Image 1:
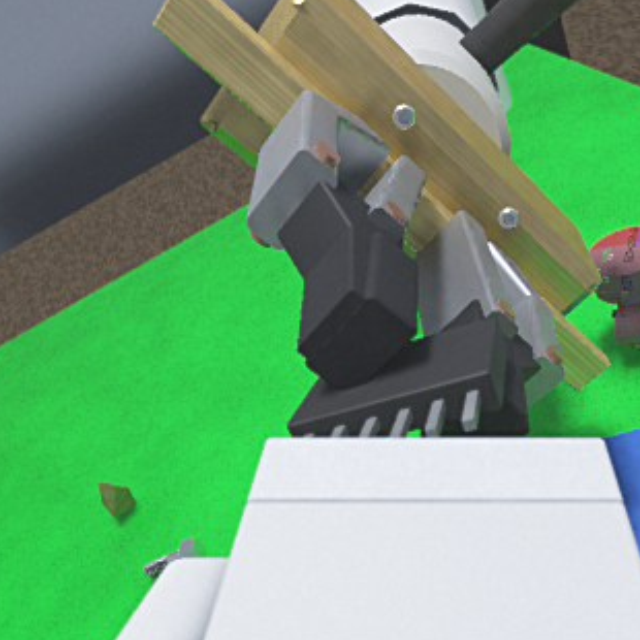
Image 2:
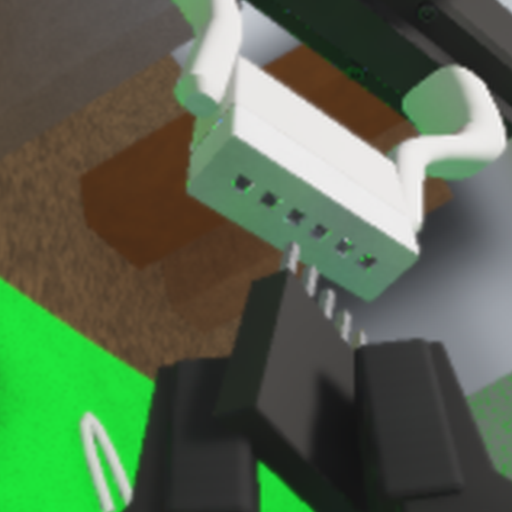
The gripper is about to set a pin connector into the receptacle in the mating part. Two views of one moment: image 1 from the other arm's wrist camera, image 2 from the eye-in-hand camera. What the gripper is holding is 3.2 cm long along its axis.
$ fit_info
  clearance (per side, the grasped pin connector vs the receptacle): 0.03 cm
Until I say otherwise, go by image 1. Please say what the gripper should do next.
Tilt the pin connector's back end 8 degrees to the left and 9 degrees nearer to the camera, pivoting on its leading end. Turn it 20 degrees anticlockwise, as seen from its back end. Shift the pin connector 7.3 mm to the right and 3.8 mm nearer to the camera. Then push it straight in.
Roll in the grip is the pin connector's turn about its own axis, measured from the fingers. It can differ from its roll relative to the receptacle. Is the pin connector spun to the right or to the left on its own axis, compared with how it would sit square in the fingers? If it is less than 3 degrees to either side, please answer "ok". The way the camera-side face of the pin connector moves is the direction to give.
right
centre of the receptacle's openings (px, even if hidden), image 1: (435, 481)
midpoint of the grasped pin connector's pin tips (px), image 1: (378, 448)
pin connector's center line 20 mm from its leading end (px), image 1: (403, 386)
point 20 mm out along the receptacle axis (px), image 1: (435, 386)
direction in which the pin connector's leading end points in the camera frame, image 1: [-0.12, 0.48, -0.87]
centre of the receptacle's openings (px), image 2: (307, 225)
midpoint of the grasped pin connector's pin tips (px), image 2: (335, 303)
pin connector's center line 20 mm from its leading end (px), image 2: (318, 406)
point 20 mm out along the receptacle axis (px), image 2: (315, 312)
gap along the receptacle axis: 10.4 mm
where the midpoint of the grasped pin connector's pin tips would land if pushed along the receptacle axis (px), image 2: (330, 260)
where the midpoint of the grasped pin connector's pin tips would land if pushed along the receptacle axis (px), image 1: (372, 501)
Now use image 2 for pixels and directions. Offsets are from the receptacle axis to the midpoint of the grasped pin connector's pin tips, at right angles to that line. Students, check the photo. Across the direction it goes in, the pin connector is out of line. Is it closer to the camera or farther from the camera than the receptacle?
Farther
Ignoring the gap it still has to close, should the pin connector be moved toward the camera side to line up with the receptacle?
Yes
